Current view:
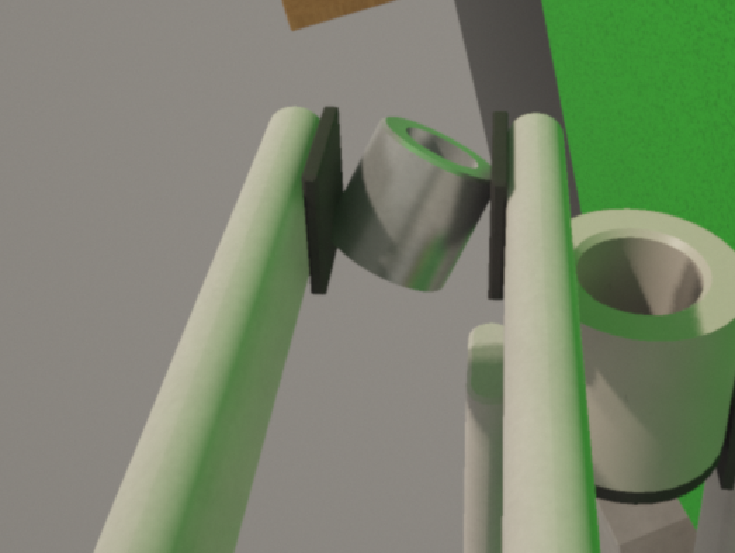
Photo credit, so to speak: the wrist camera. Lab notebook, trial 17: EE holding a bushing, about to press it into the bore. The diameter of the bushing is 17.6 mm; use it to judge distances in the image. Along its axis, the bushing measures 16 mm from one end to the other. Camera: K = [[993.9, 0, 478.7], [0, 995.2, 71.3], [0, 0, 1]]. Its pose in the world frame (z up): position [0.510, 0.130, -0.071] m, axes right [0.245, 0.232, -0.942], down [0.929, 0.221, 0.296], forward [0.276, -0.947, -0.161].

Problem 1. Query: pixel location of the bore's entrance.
[640, 269]

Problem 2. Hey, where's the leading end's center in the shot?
[385, 254]

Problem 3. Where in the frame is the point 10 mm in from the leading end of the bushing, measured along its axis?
[420, 189]

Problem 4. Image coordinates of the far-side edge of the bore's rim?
[635, 232]

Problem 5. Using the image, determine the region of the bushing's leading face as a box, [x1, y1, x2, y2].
[325, 219, 444, 291]

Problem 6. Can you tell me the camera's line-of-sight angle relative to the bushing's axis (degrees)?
71

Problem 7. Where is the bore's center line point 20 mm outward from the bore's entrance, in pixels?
[653, 147]

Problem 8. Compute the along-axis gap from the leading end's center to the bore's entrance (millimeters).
6.9

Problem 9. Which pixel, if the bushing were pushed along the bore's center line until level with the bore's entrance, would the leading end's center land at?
[387, 296]

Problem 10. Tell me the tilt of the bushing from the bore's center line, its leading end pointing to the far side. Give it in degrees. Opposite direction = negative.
-19

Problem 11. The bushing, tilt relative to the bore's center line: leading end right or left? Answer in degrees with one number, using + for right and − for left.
-25

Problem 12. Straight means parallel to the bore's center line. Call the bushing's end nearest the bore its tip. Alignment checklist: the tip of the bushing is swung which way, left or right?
left

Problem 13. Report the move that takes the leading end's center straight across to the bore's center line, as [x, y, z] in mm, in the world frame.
[8.2, 1.6, -35.2]

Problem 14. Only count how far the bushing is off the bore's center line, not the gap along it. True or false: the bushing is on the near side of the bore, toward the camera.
True

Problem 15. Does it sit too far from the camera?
No.

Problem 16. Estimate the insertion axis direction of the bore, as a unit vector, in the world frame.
[0.95, -0.22, 0.21]

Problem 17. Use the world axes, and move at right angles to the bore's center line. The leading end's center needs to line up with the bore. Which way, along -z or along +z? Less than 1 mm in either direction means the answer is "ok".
-z

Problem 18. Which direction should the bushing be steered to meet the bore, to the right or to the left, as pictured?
It should be steered to the right.

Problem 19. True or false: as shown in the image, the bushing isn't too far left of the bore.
False
